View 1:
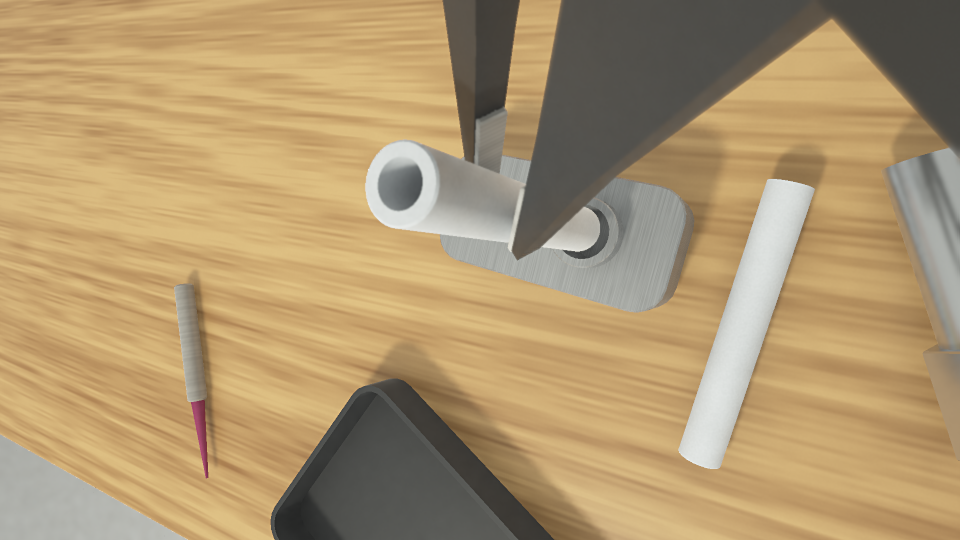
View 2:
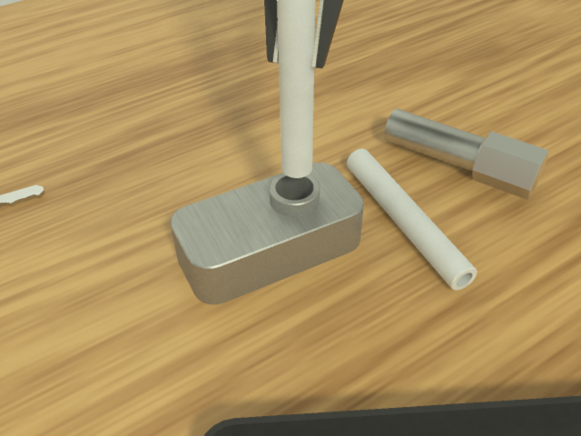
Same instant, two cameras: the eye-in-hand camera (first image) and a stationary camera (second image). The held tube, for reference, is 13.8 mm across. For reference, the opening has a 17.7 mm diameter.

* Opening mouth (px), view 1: (582, 231)
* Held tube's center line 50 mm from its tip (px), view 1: (514, 212)
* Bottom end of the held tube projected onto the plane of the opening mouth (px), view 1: (587, 231)
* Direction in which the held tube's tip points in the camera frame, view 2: [0.01, 0.72, 0.70]
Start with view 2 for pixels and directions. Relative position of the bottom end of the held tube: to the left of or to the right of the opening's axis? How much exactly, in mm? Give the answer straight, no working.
Right, 1 mm
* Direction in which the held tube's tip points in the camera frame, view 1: [0.45, 0.01, 0.89]
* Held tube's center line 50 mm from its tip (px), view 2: (296, 69)
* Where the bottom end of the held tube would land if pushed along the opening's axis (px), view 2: (297, 185)
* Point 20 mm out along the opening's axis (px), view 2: (294, 152)
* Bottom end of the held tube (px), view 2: (296, 167)
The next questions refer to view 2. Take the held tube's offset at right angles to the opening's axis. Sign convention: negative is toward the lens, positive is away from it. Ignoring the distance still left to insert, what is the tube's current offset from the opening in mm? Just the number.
1
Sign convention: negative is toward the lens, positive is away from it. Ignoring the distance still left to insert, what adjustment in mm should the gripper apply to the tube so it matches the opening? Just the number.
-1
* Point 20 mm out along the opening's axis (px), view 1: (562, 227)
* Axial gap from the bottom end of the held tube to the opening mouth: 10 mm
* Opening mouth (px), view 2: (294, 187)
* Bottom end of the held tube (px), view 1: (577, 228)
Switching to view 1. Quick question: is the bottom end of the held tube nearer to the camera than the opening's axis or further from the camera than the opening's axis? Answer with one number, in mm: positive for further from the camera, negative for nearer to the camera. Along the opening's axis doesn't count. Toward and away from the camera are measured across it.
-2
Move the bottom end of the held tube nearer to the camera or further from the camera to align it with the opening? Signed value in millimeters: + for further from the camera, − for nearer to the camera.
2
